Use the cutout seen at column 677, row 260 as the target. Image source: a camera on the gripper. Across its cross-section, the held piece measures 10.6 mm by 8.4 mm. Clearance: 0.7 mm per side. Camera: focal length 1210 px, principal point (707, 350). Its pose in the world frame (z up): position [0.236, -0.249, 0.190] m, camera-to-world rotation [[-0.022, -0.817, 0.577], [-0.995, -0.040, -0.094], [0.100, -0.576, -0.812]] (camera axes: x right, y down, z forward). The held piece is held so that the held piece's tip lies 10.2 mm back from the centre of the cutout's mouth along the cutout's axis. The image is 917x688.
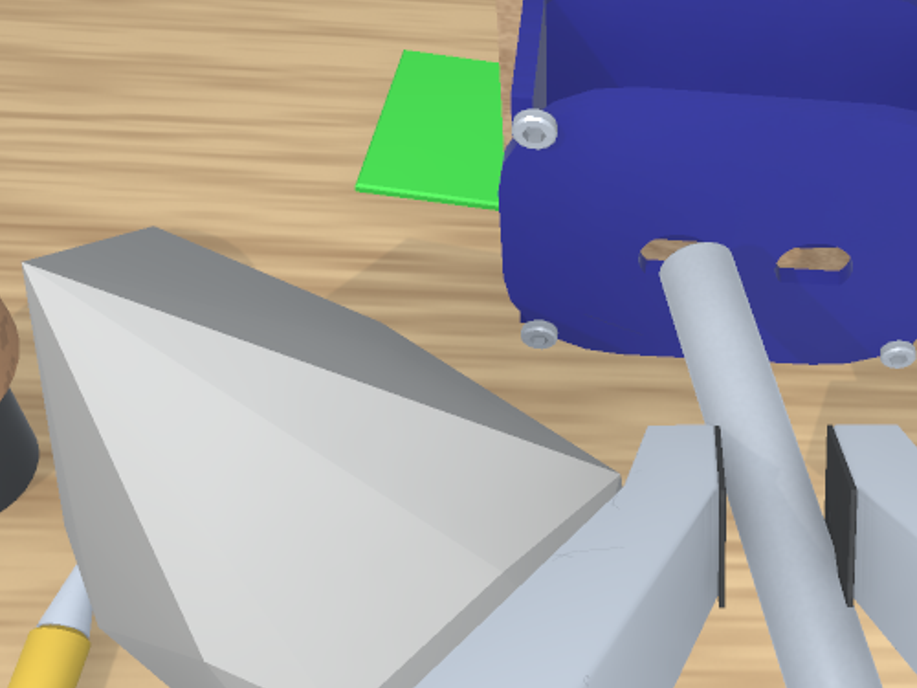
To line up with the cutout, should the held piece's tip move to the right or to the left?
left
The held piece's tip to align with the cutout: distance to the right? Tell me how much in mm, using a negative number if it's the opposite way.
-2.6
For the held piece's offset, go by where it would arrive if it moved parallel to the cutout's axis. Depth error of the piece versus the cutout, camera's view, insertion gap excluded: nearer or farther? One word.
nearer
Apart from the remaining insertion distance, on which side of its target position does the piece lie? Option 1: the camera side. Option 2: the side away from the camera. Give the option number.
1
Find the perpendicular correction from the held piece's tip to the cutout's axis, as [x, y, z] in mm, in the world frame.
[0.0, 1.7, -11.8]
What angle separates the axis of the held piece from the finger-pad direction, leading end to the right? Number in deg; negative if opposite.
-14.7
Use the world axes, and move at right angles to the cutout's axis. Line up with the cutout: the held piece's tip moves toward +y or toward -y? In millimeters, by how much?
+y, 1.7 mm
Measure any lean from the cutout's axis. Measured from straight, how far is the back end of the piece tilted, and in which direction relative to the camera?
3.8°, away from the camera
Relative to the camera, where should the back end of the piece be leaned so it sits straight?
Toward the camera
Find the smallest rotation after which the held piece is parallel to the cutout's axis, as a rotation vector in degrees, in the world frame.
[0, 2, -15]
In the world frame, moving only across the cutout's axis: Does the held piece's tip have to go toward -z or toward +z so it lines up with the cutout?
-z
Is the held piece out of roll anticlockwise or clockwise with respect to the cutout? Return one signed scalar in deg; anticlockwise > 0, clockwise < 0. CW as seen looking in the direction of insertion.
4.9
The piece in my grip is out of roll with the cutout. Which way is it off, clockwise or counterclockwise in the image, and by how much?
Counterclockwise, by 4.9°.
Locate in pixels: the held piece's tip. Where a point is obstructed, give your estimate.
(695, 264)
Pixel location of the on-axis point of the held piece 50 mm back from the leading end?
(802, 591)
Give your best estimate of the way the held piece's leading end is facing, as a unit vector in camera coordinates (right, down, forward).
[-0.26, -0.82, 0.50]
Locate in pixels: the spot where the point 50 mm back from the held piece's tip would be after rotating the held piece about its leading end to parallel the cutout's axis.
(694, 594)
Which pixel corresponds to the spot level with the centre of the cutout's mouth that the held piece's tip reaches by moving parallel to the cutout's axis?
(695, 210)
